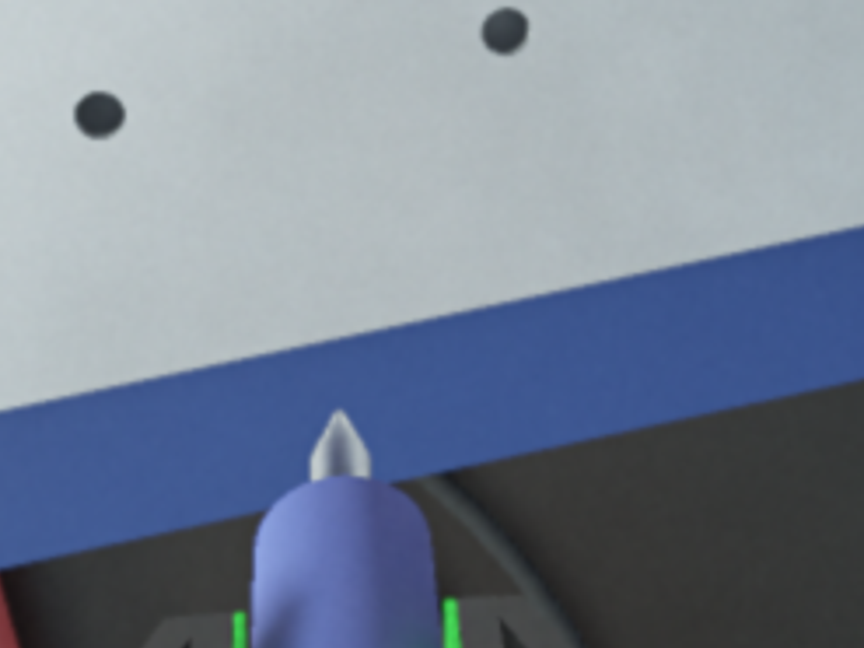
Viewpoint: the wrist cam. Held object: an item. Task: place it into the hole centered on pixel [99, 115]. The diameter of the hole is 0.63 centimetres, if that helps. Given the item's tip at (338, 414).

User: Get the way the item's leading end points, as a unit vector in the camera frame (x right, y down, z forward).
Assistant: [-0.09, -0.34, 0.94]

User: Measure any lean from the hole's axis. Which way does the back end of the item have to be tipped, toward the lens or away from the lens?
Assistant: Toward the lens

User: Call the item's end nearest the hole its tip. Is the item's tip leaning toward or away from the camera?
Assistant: It's leaning toward the camera.

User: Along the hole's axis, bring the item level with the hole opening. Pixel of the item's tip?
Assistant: (314, 94)

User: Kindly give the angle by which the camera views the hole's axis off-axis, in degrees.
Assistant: 20

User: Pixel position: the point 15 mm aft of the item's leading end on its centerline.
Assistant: (343, 532)

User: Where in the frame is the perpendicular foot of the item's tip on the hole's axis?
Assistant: (6, 453)

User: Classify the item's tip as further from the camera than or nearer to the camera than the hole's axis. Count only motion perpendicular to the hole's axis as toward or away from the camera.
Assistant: nearer

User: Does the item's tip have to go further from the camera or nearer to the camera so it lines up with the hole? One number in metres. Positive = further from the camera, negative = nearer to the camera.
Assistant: 0.0052

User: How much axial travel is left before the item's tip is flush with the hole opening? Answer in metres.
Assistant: 0.0795 m
